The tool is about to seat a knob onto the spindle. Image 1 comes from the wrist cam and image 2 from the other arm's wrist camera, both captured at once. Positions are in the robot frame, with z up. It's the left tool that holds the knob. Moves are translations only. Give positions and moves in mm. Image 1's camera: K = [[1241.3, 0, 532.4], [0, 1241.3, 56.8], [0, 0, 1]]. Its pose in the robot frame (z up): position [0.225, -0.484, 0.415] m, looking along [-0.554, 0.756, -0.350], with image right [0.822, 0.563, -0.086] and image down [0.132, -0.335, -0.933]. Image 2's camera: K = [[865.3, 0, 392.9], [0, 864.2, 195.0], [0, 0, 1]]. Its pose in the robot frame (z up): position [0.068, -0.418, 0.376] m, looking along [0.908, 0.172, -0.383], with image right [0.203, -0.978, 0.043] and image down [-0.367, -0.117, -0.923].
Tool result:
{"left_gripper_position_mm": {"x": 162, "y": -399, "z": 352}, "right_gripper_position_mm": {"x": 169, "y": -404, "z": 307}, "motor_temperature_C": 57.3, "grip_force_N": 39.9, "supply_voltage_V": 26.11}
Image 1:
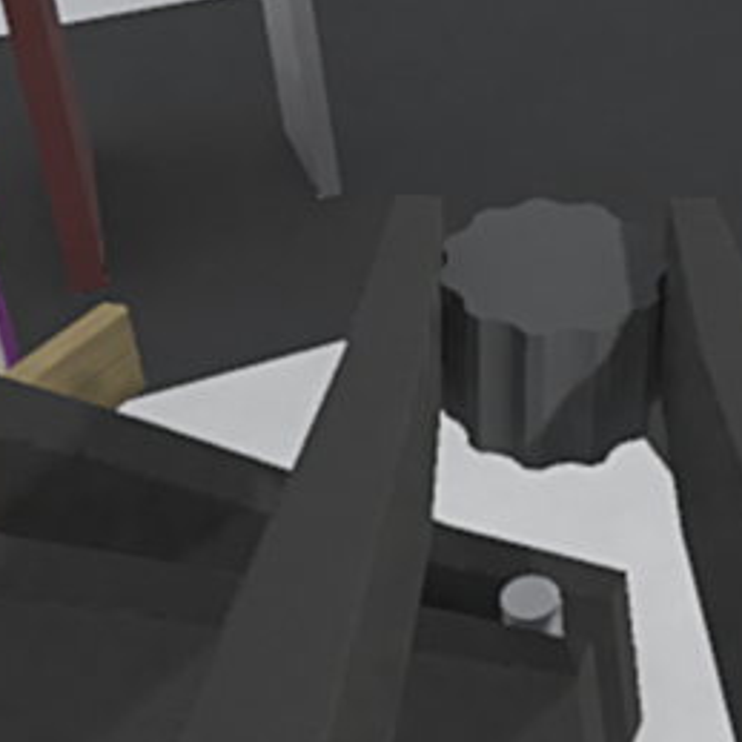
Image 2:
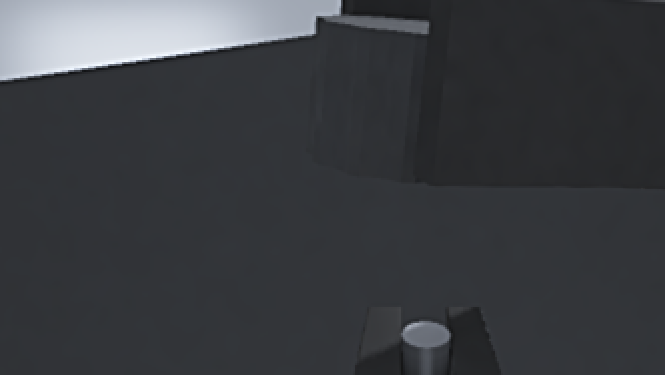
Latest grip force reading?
39.9 N
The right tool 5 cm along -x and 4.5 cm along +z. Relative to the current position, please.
{"x": -50, "y": 0, "z": 45}
